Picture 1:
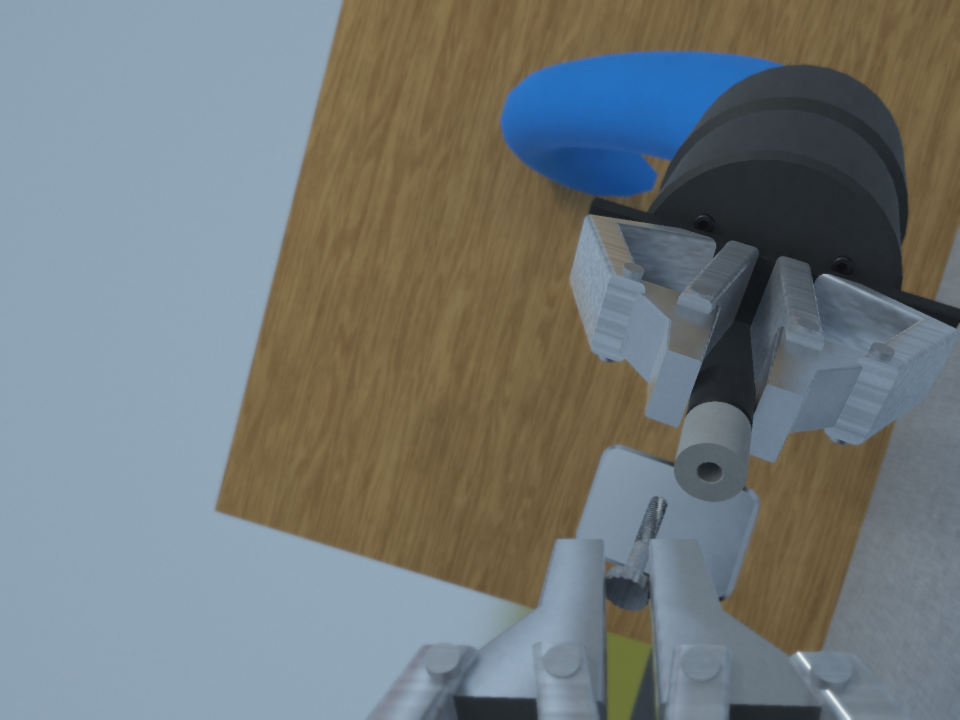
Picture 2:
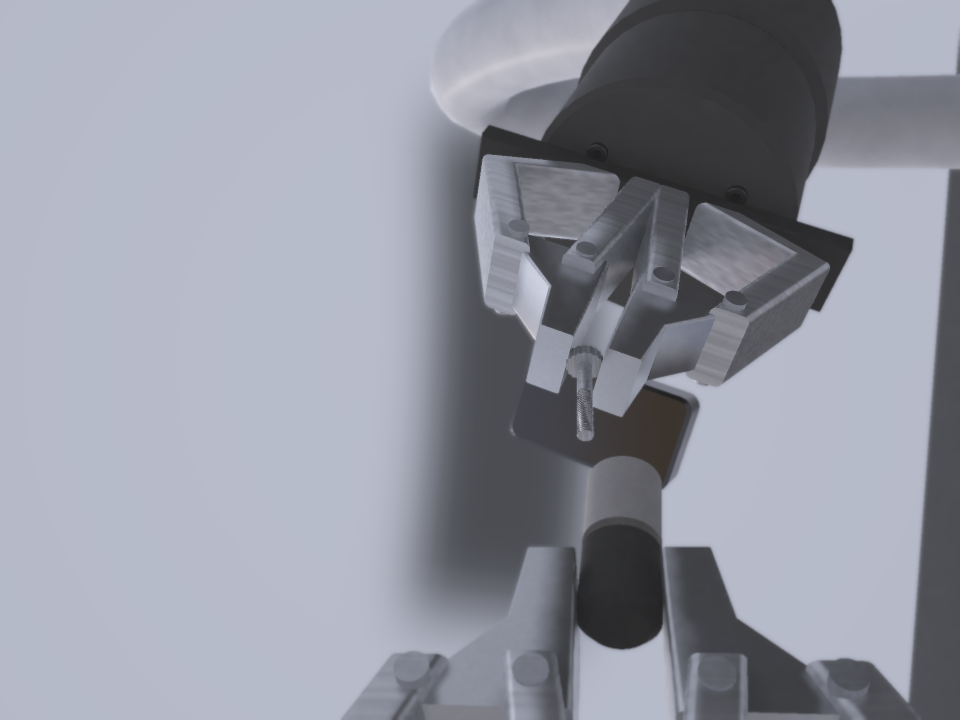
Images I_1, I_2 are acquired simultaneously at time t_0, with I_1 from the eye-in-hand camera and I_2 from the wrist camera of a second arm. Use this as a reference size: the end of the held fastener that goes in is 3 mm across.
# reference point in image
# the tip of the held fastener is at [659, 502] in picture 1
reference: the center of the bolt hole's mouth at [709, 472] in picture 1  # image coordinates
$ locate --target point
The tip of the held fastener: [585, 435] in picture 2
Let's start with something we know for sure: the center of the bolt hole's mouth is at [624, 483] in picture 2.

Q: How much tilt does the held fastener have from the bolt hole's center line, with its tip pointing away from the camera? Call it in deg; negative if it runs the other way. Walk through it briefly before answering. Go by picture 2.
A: Tip at [585, 435]
20 mm back along its center line: [584, 360]
If it were straight, that would be at [592, 370]
The difference has a component of 9.3 px closer to the camera
At about 4.15 px/mm, that's 9.3 / 4.15 = 2.2 mm
Its rear end leans asin(2.2 / 20) = 6° that way, so its tip points farther from the camera
=> 6
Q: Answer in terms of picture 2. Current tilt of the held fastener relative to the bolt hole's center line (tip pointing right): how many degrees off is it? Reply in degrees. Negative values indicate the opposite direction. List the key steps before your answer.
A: Tip at [585, 435]
20 mm back along its center line: [584, 360]
If it were straight, that would be at [592, 370]
The difference has a component of 8.0 px left
At about 5.15 px/mm, that's 8.0 / 5.15 = 1.6 mm
Its rear end leans asin(1.6 / 20) = 5° that way, so its tip points right
=> 5
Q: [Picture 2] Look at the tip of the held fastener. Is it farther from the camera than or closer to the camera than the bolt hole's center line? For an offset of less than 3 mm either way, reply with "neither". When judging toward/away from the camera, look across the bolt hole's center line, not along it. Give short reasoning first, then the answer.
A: Tip at [585, 435], bolt hole at [624, 483]
Gap along the axis ≈ 10.0 mm
Pushed straight in, it lands at [581, 474]
Its miss has a component of 5.8 px closer to the camera
Scale that way ≈ 4.38 px/mm
Offset = 5.8 / 4.38 = 1.3 mm
=> neither
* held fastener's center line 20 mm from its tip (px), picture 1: [626, 590]
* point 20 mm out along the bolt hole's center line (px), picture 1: [697, 547]
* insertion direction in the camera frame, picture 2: [-0.16, 0.58, -0.80]
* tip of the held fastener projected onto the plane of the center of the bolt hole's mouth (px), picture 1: [667, 467]
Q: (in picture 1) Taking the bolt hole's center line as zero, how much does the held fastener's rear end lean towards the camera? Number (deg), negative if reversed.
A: -6
